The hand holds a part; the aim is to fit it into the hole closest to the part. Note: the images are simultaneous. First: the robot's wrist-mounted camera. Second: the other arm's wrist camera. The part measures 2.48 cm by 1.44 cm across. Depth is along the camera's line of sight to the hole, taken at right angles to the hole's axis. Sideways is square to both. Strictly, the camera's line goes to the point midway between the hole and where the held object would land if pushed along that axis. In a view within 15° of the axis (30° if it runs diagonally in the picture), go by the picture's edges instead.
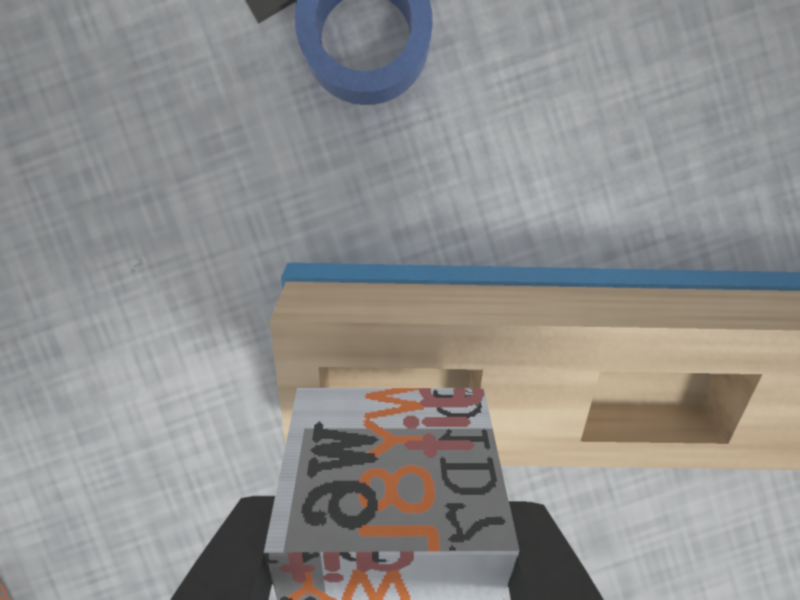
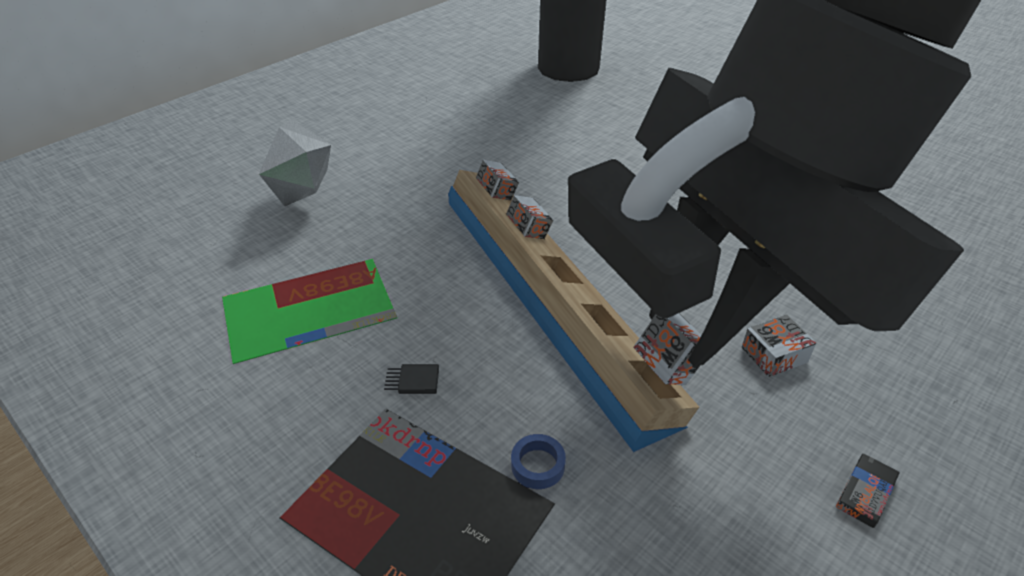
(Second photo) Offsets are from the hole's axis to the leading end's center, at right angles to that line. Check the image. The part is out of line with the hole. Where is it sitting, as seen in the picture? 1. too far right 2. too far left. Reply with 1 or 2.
2
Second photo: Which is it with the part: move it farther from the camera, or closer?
Move it farther from the camera, 4.7 mm.
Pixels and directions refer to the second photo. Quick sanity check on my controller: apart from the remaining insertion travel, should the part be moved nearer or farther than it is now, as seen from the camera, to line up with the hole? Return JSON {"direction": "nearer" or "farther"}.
{"direction": "farther"}
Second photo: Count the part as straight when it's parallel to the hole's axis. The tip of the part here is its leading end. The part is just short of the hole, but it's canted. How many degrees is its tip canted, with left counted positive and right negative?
+2°
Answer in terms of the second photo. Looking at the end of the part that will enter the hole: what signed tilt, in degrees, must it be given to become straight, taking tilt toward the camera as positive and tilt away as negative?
-6°
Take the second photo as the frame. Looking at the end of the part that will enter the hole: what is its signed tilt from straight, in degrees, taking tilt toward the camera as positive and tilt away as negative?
6°
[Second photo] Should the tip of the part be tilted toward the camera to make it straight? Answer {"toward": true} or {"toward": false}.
{"toward": false}
